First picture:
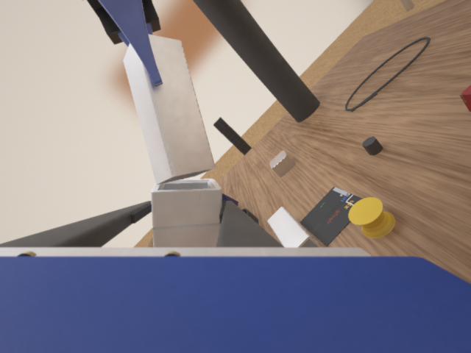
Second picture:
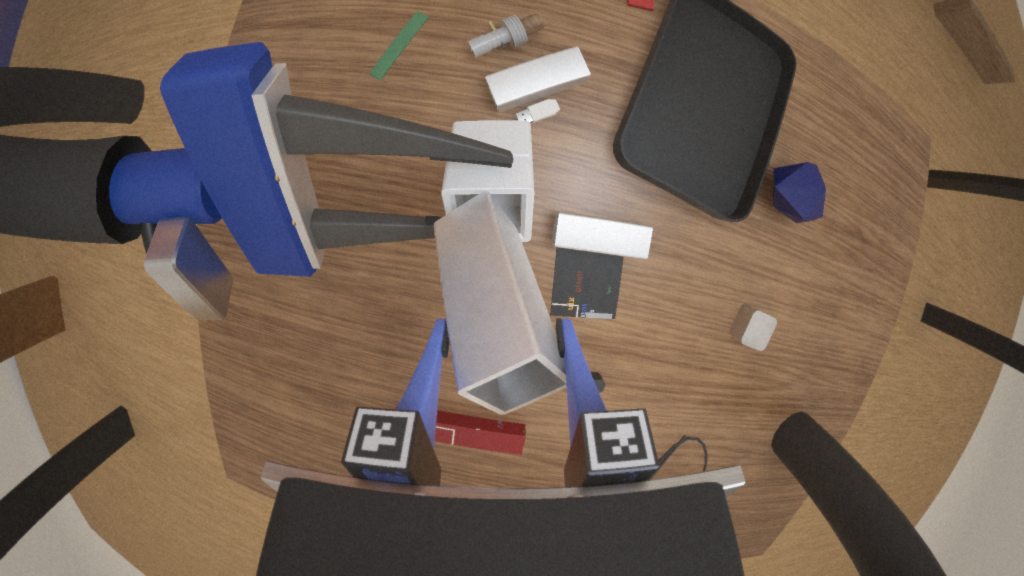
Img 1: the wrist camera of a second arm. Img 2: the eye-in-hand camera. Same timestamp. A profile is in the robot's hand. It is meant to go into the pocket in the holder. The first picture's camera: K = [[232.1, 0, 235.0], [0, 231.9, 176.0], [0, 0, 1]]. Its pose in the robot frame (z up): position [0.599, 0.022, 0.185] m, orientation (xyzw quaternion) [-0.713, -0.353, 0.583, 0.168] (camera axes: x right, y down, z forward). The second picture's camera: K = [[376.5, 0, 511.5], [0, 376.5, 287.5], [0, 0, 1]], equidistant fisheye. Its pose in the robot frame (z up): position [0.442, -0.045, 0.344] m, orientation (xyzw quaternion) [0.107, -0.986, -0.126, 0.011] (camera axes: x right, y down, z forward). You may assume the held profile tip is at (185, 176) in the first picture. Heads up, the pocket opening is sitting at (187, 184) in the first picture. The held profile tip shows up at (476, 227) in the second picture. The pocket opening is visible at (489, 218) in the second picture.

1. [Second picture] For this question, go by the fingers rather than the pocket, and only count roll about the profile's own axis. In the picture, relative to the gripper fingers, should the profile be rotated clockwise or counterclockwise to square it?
It should be rotated clockwise.
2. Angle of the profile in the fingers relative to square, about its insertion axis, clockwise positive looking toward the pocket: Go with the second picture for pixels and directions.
-29°
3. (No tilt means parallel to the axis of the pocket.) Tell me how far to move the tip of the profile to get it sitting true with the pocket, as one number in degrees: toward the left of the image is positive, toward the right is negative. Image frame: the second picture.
-12°
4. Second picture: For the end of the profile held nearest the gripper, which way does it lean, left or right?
right
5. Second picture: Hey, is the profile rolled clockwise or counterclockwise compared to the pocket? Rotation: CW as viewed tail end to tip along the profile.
Counterclockwise
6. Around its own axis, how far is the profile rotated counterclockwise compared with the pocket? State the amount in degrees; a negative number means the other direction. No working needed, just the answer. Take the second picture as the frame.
27
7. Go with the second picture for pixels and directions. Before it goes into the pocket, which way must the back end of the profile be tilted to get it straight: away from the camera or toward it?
The back end must be tilted 15° away from the camera.
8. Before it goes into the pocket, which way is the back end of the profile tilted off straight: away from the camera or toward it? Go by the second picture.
The back end is tilted 15° toward the camera.
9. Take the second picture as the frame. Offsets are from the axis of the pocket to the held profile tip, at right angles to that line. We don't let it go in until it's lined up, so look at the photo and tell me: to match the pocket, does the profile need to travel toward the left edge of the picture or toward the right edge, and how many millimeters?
Toward the right edge, 5.9 mm
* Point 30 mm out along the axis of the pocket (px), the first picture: (186, 138)
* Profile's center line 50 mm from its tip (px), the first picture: (165, 101)
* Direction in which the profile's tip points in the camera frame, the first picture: [0.27, 0.96, -0.03]
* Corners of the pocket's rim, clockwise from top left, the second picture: (454, 197), (521, 196), (520, 236), (461, 236)
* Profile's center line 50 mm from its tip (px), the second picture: (497, 308)
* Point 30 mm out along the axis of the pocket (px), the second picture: (487, 271)
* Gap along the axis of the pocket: 6.1 mm
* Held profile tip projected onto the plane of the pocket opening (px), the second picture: (477, 217)
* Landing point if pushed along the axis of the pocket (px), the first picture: (185, 185)
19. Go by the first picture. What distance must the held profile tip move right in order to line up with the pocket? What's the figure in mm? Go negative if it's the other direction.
0.7
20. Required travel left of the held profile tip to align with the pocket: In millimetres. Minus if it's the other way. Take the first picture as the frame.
-0.7
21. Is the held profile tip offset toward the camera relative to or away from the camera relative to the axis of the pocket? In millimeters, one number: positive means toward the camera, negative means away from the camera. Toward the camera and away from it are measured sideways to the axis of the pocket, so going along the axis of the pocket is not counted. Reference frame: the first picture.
5.9
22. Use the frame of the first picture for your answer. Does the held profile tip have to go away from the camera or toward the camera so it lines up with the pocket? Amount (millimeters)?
Away, 5.9 mm
